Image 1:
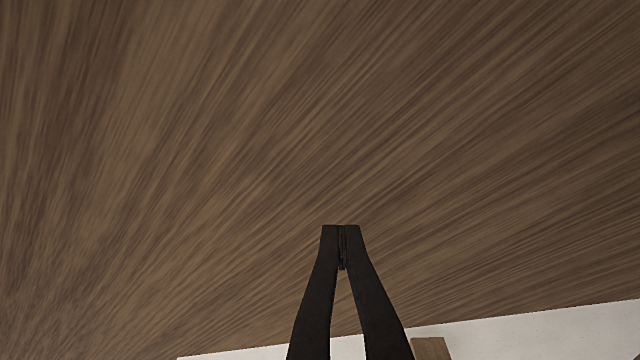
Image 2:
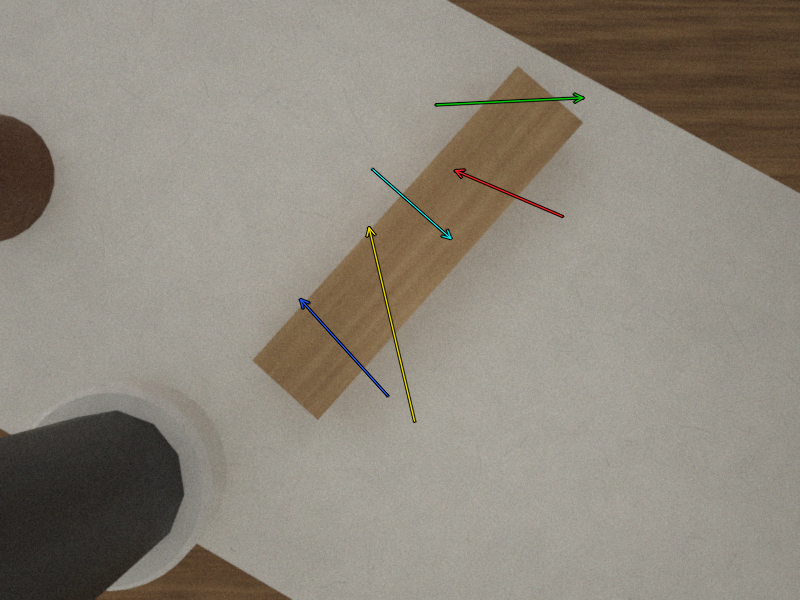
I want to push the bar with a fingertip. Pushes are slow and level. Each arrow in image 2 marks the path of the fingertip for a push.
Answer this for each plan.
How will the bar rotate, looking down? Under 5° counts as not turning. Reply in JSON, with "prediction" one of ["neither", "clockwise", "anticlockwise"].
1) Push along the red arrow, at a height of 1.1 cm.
{"prediction": "anticlockwise"}
